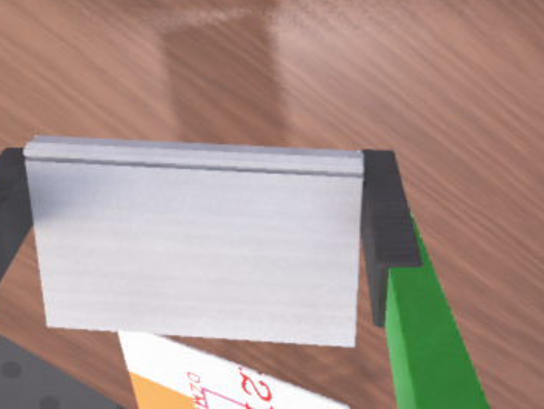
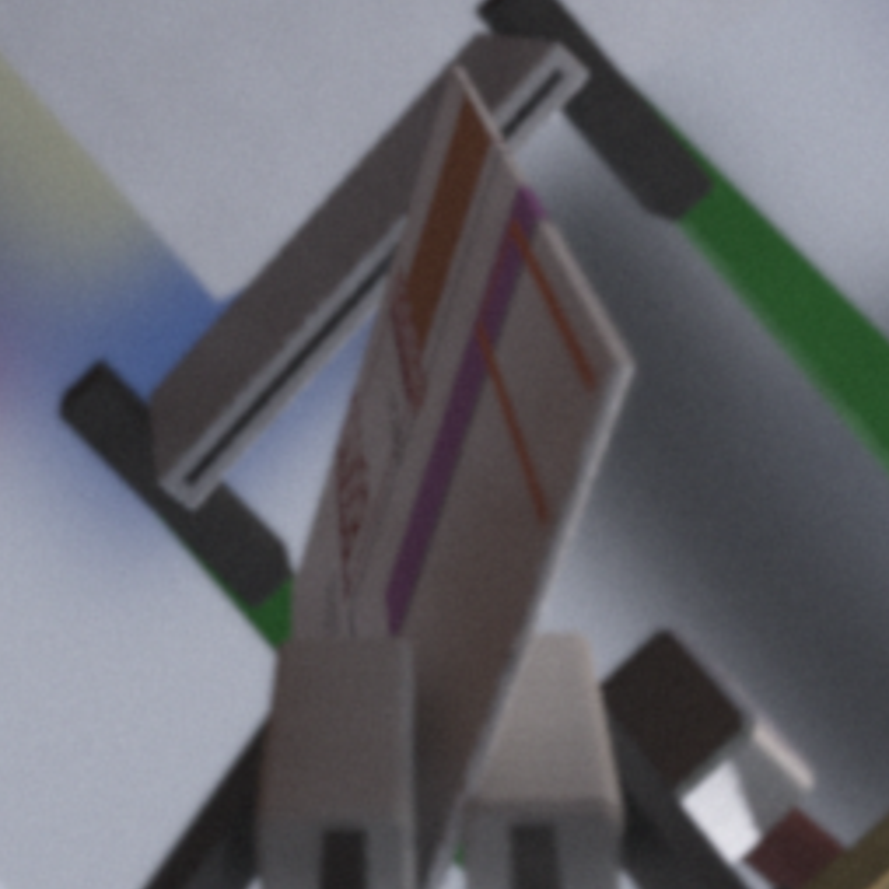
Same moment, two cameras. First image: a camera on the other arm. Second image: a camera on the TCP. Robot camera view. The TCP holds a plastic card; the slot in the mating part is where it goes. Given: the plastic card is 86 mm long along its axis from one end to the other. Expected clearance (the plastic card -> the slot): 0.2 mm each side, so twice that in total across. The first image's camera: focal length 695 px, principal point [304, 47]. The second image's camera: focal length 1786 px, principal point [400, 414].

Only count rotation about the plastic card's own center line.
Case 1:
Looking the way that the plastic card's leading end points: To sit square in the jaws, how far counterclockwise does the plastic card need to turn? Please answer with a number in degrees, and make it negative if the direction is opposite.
18.7

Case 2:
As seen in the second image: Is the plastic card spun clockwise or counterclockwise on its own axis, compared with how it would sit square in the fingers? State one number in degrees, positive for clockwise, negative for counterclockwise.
18.7

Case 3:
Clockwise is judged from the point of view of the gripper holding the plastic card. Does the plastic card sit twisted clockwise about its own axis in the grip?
yes
